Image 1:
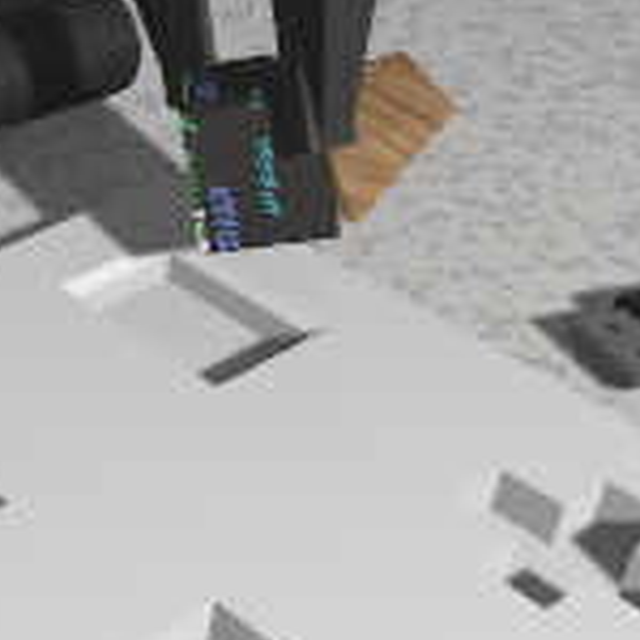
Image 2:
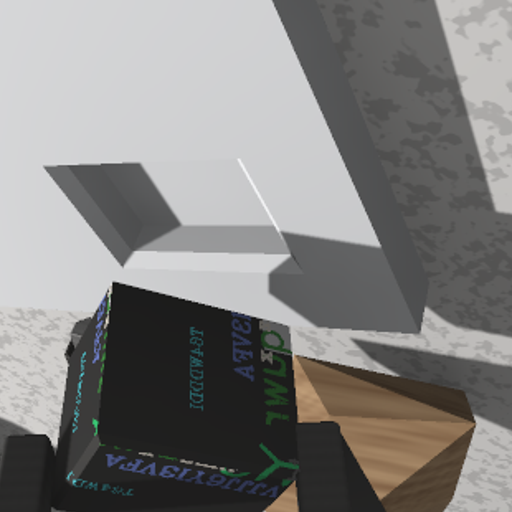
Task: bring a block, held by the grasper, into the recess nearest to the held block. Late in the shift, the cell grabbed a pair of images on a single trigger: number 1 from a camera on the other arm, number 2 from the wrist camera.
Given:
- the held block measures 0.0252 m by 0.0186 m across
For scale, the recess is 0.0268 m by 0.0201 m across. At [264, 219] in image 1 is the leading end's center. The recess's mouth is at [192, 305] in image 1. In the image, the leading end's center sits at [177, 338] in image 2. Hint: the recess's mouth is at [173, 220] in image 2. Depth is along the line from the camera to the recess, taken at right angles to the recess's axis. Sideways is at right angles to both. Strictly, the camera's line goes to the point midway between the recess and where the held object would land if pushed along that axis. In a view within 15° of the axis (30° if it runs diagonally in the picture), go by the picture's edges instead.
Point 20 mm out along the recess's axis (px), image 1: [211, 192]
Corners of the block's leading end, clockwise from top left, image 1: [202, 202], [319, 186], [334, 238], [206, 254]
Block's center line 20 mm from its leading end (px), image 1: [246, 91]
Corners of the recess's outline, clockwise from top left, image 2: [60, 174], [231, 169], [287, 265], [127, 261]
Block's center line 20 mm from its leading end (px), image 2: [173, 478]
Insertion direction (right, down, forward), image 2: [0.30, -0.73, 0.62]
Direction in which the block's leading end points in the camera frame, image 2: [-0.02, -0.66, 0.75]
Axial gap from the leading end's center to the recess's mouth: 11 mm
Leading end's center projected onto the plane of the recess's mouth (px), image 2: [203, 271]
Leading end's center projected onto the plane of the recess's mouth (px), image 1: [252, 280]

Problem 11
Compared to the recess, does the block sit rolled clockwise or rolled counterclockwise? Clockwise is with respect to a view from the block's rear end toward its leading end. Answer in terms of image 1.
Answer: Clockwise

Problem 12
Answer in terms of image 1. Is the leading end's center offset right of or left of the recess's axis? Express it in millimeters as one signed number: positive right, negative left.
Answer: 8

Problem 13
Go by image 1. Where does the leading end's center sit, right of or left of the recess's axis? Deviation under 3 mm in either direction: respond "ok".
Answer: Right

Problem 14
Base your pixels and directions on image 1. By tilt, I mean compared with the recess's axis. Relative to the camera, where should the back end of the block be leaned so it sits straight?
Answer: Toward the camera

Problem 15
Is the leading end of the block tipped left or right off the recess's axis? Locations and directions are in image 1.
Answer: Right

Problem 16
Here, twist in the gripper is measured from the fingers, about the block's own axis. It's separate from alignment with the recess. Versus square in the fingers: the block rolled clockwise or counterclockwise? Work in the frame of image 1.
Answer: Clockwise

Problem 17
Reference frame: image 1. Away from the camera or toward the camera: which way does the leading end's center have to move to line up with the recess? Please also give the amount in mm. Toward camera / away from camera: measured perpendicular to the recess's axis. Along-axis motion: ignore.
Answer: Toward, 9 mm

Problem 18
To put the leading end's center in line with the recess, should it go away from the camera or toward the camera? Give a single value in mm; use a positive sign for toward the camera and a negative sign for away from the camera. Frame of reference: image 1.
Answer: 9

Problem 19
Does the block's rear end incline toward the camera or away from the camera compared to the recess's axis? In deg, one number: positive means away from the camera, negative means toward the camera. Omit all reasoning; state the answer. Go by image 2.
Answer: -12.8

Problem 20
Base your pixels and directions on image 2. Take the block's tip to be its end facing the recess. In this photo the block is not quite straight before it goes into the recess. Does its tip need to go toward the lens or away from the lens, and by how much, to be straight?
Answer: Toward the lens, 12.8°

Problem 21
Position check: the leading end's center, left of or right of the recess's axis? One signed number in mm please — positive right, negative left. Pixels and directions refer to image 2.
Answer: 7

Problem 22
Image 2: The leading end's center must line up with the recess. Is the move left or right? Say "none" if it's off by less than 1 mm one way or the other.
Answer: Left
